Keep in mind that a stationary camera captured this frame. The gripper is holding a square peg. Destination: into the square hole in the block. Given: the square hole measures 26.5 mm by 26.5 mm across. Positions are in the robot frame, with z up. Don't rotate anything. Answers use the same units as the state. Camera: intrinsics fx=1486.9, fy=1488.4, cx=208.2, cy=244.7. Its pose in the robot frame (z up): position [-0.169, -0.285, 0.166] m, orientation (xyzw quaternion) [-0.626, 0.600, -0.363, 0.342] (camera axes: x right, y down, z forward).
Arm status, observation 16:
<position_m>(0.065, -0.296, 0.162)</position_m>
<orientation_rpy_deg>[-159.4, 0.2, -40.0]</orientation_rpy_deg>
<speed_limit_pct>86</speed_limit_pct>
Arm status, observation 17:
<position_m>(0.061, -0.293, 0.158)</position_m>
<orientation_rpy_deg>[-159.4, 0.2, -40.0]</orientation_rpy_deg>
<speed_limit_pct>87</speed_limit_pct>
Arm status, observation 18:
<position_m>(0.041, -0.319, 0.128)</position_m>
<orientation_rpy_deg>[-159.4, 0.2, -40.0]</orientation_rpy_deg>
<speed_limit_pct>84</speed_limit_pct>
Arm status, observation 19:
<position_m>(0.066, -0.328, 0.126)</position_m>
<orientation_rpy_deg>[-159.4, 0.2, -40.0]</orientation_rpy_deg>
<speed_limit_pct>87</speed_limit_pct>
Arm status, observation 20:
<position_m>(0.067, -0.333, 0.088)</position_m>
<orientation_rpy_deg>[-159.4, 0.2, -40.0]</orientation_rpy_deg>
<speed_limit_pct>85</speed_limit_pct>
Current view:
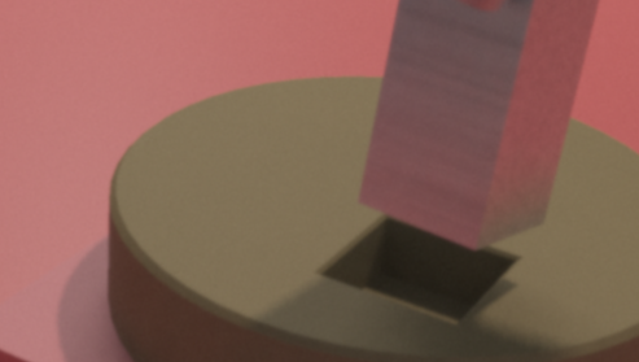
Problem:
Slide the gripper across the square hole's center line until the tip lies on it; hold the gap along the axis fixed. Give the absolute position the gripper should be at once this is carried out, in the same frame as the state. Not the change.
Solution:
(0.069, -0.329, 0.088)
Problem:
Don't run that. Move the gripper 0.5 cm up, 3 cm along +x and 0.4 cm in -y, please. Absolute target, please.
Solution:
(0.097, -0.337, 0.093)
